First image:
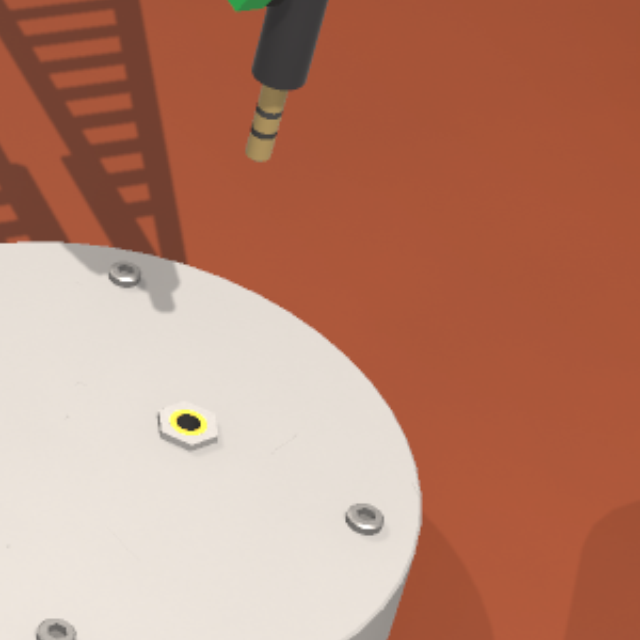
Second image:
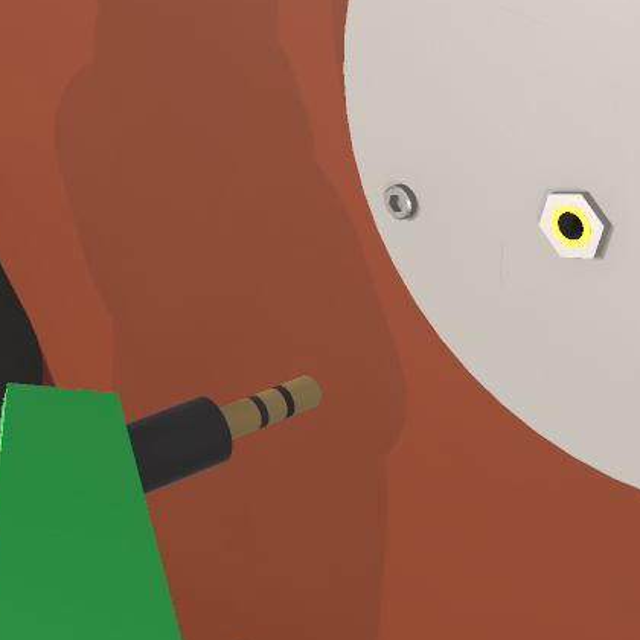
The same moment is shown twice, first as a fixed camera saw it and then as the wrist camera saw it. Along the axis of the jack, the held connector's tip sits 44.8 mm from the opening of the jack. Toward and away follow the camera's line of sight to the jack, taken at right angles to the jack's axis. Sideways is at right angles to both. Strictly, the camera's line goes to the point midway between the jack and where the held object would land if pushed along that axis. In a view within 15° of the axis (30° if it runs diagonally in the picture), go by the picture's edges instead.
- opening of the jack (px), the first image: (188, 422)
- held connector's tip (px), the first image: (257, 156)
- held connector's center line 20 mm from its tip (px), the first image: (288, 37)
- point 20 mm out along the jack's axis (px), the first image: (212, 317)
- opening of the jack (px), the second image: (570, 226)
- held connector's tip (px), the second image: (314, 389)
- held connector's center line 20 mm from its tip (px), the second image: (163, 447)
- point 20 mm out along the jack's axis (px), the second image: (459, 274)
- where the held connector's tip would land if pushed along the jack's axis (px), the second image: (580, 266)
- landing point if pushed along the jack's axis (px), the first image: (201, 402)

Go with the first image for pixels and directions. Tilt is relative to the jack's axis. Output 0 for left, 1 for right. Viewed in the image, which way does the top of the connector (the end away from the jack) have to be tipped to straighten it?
0

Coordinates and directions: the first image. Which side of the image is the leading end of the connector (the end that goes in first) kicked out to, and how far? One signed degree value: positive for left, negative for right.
2°

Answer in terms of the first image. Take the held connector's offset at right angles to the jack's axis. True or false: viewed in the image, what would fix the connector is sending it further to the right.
False

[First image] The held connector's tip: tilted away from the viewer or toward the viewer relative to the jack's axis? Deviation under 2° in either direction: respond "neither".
away

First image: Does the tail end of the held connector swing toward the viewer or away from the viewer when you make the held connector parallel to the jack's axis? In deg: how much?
away, 3°

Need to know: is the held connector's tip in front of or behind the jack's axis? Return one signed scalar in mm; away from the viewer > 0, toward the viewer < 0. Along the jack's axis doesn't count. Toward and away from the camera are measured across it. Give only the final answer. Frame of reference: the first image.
5.1

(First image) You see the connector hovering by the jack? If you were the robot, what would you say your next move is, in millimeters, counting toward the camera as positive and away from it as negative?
+5.1 mm
